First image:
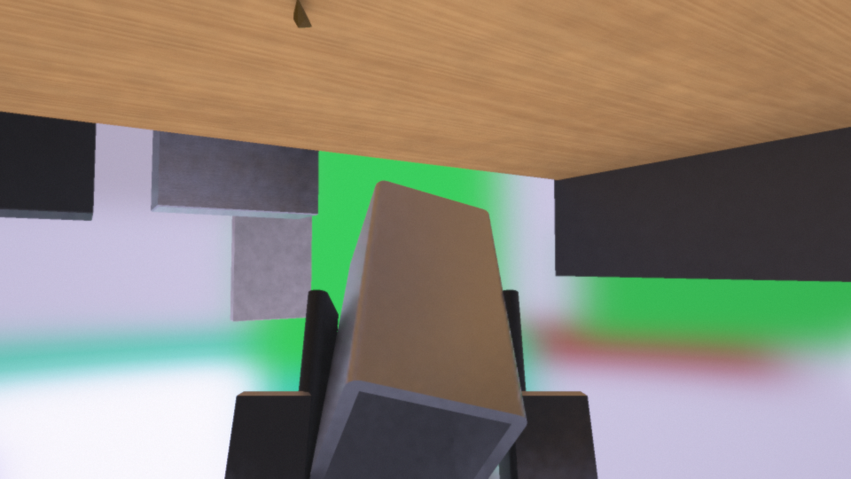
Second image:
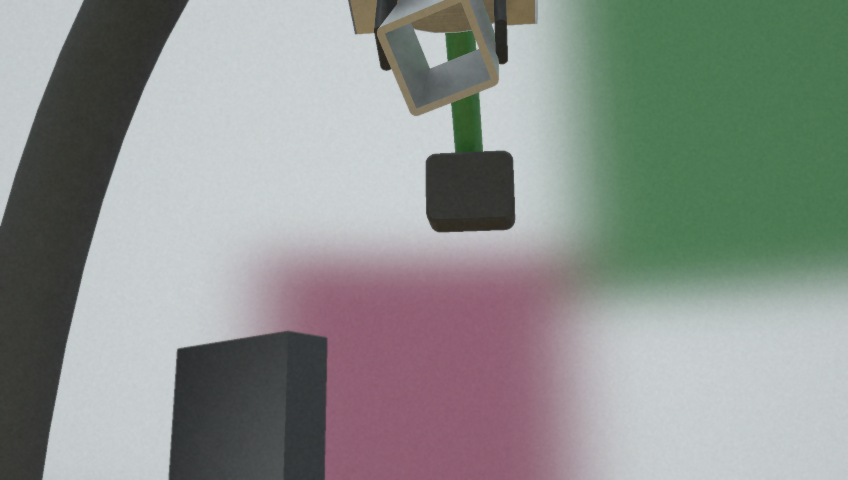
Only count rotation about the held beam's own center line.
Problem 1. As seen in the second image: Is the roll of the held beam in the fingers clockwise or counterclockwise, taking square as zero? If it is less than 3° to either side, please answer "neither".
Counterclockwise
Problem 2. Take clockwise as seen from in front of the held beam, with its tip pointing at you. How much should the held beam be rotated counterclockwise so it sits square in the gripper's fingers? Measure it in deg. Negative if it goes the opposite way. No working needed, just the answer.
-19
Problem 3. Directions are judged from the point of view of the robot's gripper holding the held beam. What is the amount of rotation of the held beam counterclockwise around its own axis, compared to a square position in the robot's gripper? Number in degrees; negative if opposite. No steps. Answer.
-19
